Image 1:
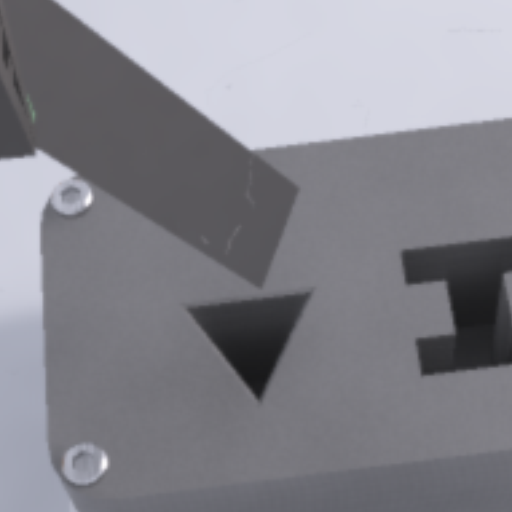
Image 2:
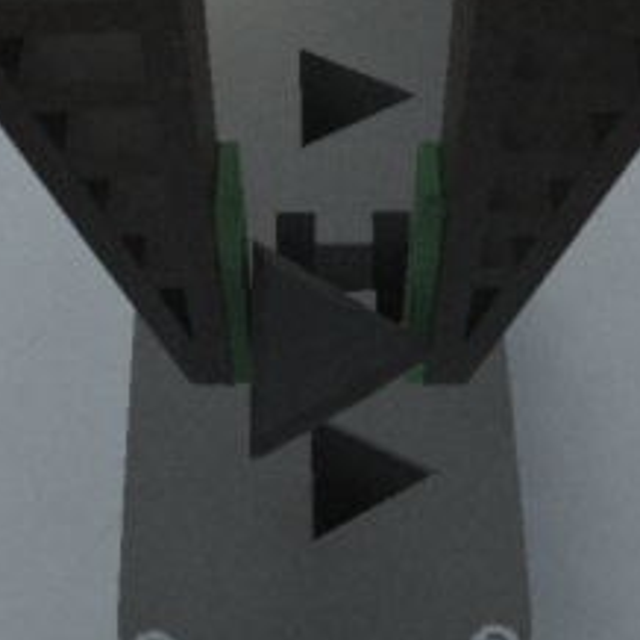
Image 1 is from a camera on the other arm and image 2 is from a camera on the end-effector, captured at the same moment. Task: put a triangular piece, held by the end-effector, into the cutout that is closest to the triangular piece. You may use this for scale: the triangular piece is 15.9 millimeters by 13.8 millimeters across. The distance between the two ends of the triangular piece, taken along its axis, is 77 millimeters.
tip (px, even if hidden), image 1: [258, 234]
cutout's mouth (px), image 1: [251, 331]
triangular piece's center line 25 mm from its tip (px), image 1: [166, 171]
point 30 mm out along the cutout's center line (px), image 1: [235, 241]
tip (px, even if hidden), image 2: [297, 397]
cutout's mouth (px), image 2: [352, 475]
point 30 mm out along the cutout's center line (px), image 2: [356, 368]
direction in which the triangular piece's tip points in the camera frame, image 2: [-0.04, 0.08, 1.00]
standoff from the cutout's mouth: 17.3 mm
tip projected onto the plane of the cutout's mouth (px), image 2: [300, 455]
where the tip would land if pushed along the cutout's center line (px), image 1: [266, 286]
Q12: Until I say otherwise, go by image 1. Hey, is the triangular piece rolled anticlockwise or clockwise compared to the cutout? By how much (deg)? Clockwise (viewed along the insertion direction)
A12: 1° clockwise
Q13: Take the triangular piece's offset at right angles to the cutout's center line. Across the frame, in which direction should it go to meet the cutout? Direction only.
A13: left
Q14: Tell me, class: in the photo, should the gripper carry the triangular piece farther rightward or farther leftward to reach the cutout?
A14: It should carry it farther leftward.
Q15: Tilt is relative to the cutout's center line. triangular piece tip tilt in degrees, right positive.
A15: 26
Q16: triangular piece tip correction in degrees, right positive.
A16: -26
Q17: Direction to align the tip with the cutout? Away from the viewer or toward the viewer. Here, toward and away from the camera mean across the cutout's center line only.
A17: toward
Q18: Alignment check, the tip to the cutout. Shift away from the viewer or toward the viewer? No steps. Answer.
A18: toward
